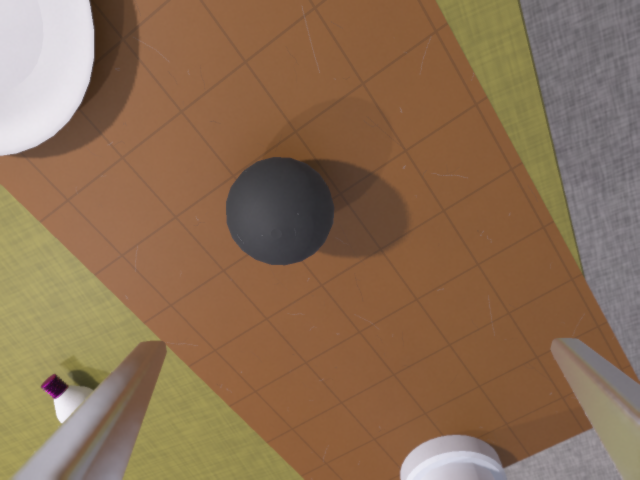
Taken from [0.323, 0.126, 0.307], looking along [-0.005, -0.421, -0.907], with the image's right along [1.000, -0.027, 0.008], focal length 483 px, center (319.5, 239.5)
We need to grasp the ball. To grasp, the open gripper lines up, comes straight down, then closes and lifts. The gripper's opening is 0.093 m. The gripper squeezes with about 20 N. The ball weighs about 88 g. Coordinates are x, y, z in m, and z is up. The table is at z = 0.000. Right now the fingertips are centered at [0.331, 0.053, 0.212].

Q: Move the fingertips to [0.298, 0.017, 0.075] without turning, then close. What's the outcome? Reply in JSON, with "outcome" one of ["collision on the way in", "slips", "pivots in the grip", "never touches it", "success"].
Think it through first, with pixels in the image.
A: Open fingertips: [186, 244] and [361, 243]
Their height above the table: 0.075 m
Way in: clear.
Between the pads: nothing. They close 0.009 m short of it.
Answer: {"outcome": "never touches it"}
